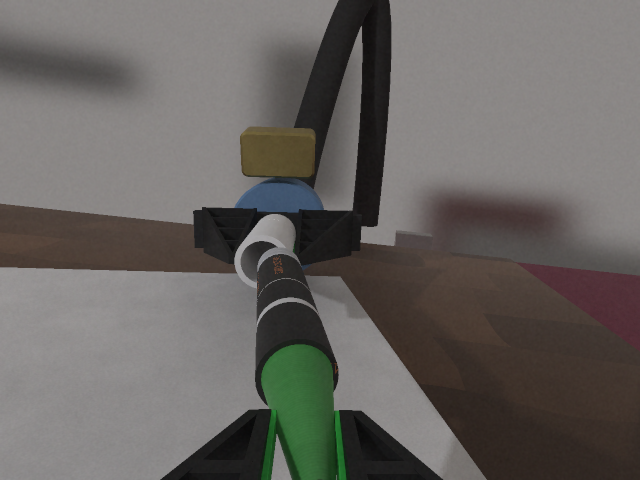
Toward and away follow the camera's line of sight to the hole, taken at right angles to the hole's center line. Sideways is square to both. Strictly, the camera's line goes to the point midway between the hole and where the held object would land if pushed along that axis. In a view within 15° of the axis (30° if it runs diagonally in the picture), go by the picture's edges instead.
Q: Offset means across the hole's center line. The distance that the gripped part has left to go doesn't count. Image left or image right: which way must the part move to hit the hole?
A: Image left
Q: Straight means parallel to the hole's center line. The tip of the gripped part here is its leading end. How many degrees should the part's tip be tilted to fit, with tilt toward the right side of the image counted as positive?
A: 7°
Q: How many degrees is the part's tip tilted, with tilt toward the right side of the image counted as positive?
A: -7°
